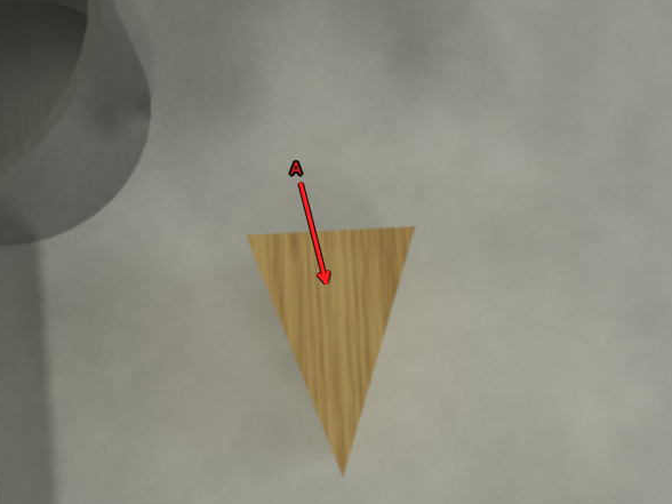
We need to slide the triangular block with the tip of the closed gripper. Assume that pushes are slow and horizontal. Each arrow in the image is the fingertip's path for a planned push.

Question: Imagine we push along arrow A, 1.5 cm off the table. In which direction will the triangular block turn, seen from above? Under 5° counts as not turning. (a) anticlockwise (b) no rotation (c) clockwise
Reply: b
